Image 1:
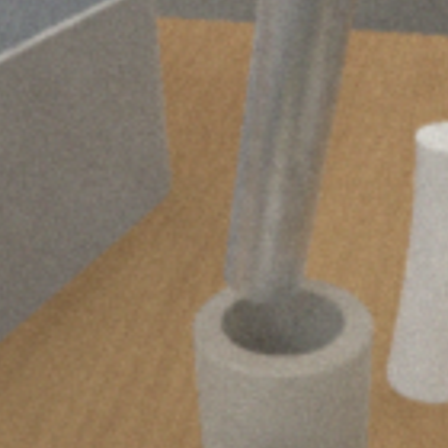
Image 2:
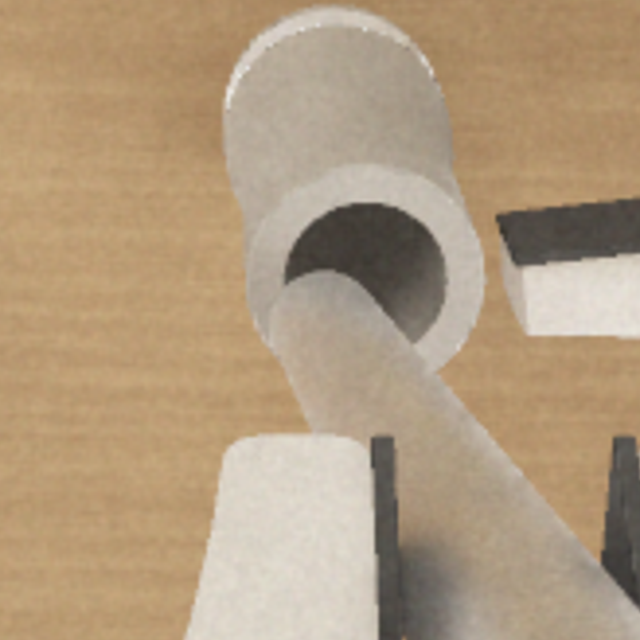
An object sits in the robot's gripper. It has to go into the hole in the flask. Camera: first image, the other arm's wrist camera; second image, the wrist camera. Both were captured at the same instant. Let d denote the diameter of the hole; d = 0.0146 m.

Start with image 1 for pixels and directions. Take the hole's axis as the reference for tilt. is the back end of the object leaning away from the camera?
no
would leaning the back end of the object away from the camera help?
yes
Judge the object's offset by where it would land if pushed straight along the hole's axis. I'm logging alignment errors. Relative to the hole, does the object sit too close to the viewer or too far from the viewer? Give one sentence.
It sits too far from the viewer.
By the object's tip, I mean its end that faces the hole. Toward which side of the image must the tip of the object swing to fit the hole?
Right
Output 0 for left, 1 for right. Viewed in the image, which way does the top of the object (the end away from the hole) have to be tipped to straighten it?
0
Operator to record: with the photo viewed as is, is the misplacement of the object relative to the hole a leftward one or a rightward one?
Leftward
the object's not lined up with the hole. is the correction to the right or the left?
to the right
